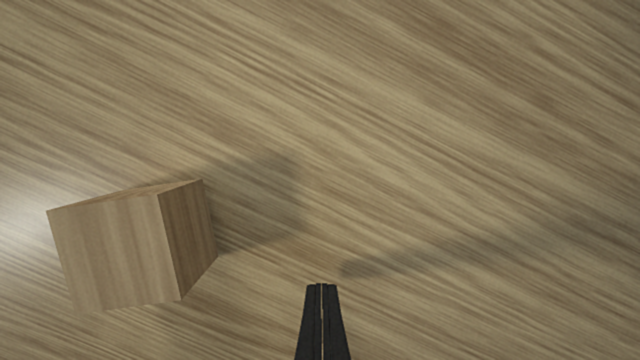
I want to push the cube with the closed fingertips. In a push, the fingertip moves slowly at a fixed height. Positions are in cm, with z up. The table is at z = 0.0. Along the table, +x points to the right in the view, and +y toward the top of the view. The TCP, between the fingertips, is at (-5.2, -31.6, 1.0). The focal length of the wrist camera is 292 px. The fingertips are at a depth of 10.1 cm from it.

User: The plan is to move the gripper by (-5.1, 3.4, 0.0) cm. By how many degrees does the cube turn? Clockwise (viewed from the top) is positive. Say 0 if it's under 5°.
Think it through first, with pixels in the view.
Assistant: The push goes from (321, 291) to (167, 195).
In the view, it goes mostly left.
The center of mass is at (147, 237). Projected to the push's height, it's at (155, 232).
The push's line passes above the center of mass.
Pushing left, above the center of mass, turns it counterclockwise.
Answer: -25
